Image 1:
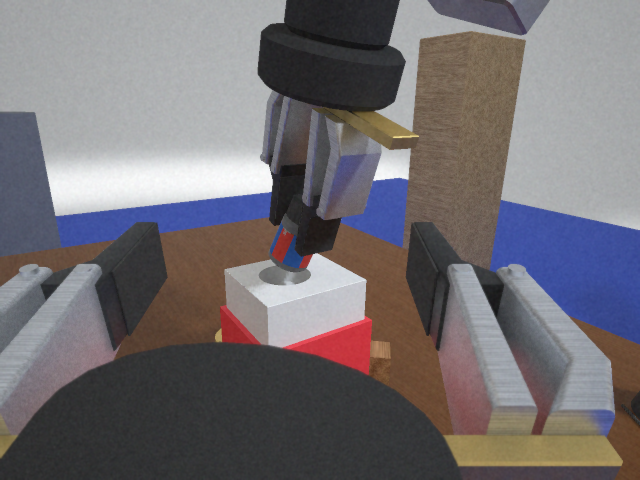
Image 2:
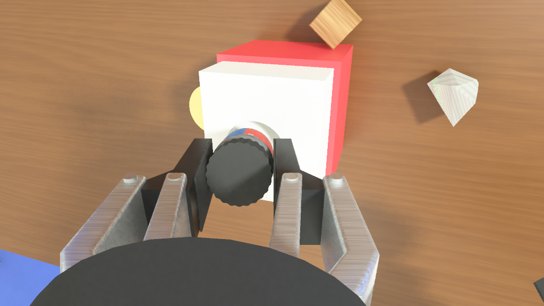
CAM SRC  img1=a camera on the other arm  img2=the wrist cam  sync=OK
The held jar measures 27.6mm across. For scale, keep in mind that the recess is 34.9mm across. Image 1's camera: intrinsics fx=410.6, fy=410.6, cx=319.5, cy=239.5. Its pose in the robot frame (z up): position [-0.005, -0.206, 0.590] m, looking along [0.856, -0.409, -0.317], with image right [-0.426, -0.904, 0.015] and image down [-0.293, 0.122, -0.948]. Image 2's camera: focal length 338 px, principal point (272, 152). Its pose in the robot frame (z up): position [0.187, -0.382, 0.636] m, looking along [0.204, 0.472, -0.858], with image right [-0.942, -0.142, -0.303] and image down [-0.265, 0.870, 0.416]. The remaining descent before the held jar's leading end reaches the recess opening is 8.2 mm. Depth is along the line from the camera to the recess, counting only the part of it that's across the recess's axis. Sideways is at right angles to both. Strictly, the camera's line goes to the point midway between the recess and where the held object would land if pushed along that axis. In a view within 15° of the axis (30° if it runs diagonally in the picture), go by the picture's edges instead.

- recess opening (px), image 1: (284, 274)
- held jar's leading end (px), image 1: (286, 261)
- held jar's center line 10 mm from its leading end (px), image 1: (292, 249)
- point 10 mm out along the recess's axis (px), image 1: (284, 260)
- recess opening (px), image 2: (254, 151)
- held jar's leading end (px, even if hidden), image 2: (247, 153)
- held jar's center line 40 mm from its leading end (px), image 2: (240, 172)
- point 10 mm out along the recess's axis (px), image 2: (248, 159)
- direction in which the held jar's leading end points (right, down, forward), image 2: [0.00, -0.18, 0.98]
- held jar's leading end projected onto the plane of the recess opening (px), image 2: (252, 147)
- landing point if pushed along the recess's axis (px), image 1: (286, 273)
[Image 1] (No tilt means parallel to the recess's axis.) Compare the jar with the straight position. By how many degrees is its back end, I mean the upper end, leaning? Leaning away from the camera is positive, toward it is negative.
-8°
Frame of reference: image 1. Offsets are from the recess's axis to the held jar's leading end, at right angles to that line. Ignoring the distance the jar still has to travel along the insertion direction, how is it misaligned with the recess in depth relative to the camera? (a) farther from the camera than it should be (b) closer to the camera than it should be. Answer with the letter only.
a
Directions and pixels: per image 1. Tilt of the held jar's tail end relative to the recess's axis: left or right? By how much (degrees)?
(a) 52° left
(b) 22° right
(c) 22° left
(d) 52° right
b
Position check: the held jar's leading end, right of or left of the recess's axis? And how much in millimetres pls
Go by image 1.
right, 1.3 mm
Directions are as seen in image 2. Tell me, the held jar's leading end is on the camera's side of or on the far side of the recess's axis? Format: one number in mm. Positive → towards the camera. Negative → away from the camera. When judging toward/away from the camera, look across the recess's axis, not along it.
1.0
